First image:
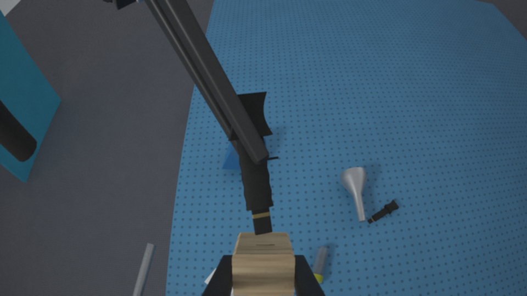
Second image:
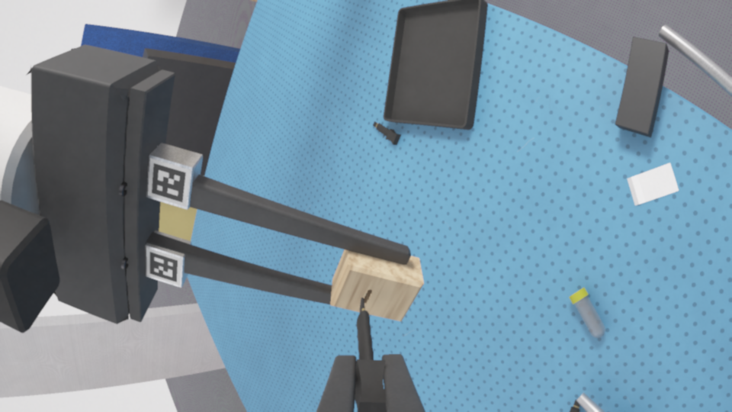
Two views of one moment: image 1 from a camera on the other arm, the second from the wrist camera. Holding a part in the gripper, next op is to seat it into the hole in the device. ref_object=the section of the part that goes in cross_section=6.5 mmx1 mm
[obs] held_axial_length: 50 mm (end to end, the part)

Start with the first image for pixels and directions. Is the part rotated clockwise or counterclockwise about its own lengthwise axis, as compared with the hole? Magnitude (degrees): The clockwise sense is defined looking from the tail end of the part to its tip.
counterclockwise, 12°
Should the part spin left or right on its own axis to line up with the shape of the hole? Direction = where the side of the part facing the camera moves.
left
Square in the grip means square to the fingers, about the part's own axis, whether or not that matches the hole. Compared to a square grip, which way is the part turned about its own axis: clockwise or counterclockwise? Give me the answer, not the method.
clockwise
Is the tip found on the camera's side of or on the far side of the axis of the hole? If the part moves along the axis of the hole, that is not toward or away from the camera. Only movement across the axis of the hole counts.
camera's side
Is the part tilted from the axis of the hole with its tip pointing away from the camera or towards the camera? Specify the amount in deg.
0°
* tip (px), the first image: [263, 233]
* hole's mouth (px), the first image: [265, 244]
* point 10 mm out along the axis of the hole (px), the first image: [265, 219]
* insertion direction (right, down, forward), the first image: [0.00, 1.00, 0.01]
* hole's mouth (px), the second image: [367, 296]
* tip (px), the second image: [361, 304]
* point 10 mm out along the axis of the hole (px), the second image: [367, 316]
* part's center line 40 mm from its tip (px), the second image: [369, 391]
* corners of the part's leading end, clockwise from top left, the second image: [361, 297], [363, 297], [361, 311], [359, 311]
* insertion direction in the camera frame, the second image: [-0.01, -0.52, 0.85]
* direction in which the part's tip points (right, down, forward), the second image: [-0.06, -0.41, 0.91]
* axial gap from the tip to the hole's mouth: 5.3 mm
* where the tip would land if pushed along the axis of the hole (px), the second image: [361, 294]
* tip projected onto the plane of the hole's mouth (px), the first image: [263, 246]
